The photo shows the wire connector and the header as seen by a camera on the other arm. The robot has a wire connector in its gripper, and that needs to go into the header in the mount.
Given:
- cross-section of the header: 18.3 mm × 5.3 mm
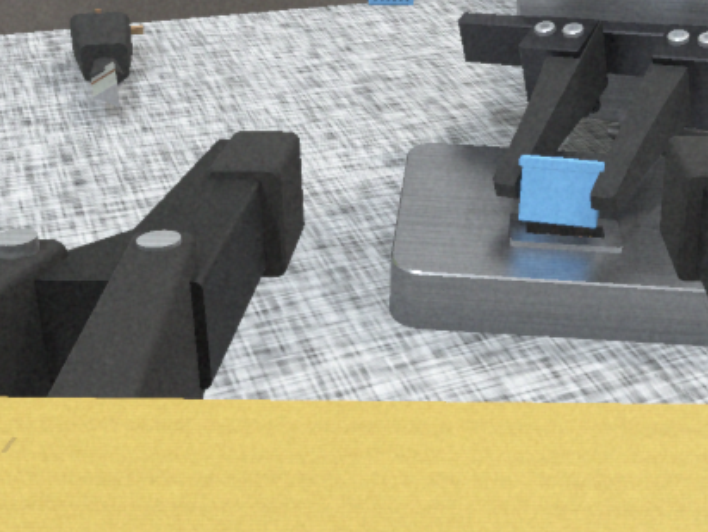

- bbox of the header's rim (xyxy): [525, 221, 605, 238]
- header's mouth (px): (565, 229)
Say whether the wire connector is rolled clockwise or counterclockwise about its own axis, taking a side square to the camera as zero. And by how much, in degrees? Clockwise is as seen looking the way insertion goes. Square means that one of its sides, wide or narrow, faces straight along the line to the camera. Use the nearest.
clockwise, 6.2°
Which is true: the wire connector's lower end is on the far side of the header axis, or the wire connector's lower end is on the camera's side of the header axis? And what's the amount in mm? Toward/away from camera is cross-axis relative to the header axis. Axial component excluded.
far side, 0.3 mm
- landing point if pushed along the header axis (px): (557, 228)
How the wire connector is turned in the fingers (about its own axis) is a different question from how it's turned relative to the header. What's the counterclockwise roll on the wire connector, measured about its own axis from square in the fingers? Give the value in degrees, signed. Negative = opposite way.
+14.2
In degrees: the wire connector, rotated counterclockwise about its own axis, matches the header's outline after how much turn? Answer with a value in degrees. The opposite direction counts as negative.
+11.8
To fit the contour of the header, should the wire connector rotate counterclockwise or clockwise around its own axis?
counterclockwise
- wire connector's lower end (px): (558, 222)
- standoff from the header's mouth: 1.5 mm
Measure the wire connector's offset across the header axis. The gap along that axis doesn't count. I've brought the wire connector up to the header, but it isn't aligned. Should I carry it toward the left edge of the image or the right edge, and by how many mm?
The right edge, 1.8 mm
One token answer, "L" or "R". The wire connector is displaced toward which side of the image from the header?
L
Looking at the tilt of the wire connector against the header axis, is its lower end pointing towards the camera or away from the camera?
towards
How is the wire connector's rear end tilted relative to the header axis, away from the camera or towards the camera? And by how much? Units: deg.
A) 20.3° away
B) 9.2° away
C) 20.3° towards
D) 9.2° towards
A
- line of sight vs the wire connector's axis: 80.3°
